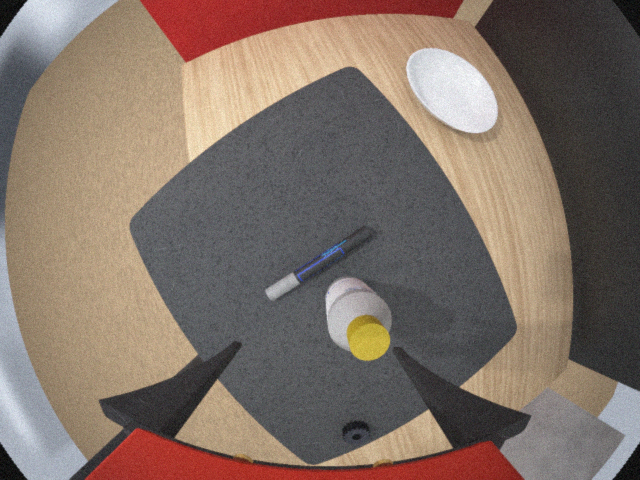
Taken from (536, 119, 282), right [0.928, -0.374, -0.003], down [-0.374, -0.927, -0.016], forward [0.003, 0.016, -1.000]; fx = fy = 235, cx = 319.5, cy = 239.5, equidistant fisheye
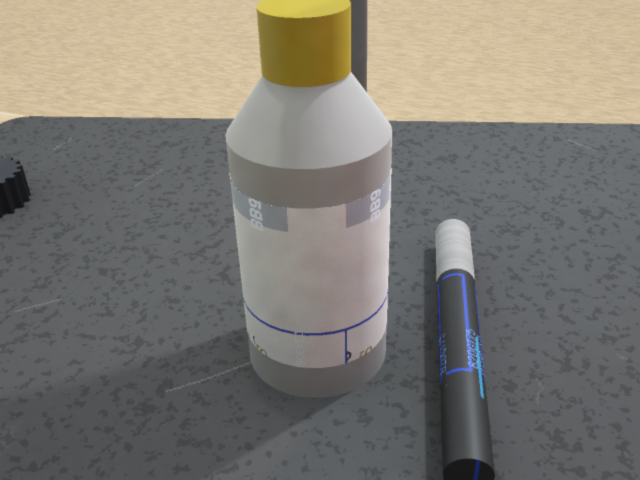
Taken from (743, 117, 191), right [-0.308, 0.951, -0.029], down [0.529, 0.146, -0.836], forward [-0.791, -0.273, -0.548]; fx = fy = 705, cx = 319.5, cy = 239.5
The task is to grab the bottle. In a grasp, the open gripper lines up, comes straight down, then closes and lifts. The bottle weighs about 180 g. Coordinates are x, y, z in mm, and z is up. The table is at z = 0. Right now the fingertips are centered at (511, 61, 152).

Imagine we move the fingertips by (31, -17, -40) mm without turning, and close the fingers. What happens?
It's held firmly, and lifts cleanly.

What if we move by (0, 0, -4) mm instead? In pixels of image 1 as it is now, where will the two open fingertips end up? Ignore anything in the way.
(243, 341) and (390, 347)

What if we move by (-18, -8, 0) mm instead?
(224, 361) and (369, 370)
